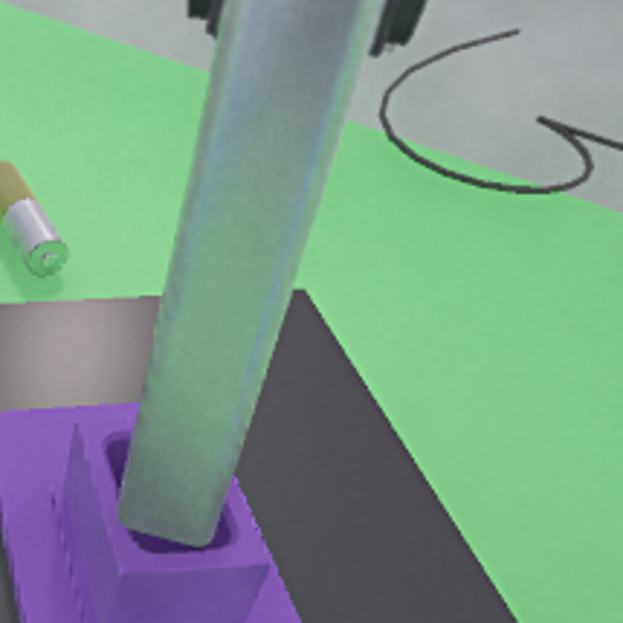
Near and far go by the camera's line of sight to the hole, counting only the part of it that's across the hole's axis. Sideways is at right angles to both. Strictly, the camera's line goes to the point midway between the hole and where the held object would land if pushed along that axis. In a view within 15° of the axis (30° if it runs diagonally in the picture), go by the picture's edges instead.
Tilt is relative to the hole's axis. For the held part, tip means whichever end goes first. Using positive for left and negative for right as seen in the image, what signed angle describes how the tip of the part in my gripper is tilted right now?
-2°
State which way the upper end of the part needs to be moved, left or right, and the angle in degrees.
Right, 2 degrees
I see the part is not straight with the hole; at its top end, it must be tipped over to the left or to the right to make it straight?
It must be tipped to the right.
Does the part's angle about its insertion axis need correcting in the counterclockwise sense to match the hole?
Yes.
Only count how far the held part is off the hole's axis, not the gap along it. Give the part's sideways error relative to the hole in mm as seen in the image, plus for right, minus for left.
+0.8 mm
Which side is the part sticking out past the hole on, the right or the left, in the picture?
right
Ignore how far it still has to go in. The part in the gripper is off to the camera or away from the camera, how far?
To the camera, 2.2 mm.
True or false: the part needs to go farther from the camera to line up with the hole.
True
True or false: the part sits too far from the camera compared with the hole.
False
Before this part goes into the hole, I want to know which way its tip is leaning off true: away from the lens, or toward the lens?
Toward the lens
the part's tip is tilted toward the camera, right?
yes
